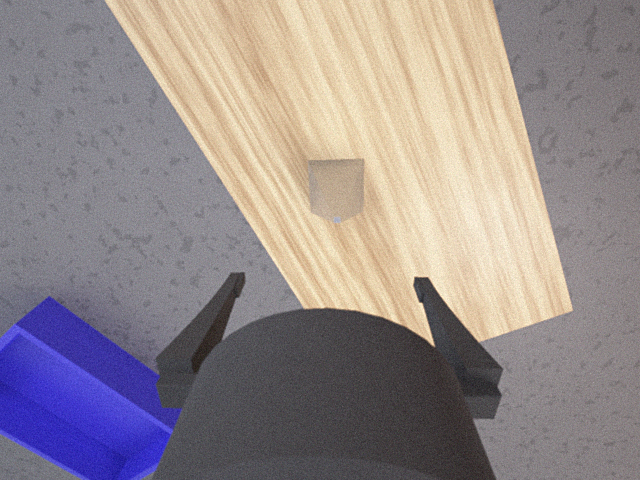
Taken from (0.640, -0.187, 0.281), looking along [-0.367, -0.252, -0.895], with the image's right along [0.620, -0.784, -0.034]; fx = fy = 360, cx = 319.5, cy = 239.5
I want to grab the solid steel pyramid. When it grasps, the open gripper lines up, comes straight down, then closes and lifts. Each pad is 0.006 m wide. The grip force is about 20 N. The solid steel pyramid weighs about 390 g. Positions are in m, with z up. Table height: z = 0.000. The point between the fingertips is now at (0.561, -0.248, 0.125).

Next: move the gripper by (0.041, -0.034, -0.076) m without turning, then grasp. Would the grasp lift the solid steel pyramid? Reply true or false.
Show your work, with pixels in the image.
Open fingertips: (343, 204) and (470, 207)
Their height above the table: 0.049 m
Way in: a finger hits the solid steel pyramid at (340, 219).
Answer: false

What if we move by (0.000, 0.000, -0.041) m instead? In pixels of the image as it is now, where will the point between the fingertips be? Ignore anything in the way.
(329, 242)

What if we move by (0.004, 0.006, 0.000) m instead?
(325, 267)
